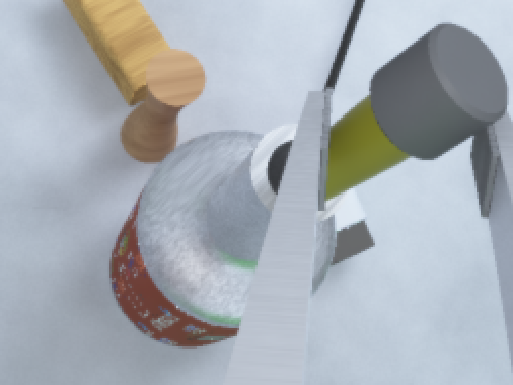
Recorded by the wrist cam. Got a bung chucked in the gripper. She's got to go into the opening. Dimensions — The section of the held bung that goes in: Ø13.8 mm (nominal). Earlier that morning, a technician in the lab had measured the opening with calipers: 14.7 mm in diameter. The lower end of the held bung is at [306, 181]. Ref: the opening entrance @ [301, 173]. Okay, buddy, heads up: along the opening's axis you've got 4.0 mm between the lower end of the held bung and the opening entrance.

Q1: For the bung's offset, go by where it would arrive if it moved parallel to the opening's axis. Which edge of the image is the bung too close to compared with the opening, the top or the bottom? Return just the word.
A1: bottom
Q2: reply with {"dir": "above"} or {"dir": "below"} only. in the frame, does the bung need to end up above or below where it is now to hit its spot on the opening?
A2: {"dir": "above"}
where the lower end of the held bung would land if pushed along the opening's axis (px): [300, 186]
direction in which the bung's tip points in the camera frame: [-0.60, 0.52, 0.60]
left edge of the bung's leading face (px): [284, 175]
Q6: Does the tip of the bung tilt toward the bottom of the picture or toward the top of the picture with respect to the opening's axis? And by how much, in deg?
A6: 12° down
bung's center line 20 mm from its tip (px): [371, 138]
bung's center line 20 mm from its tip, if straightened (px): [338, 154]
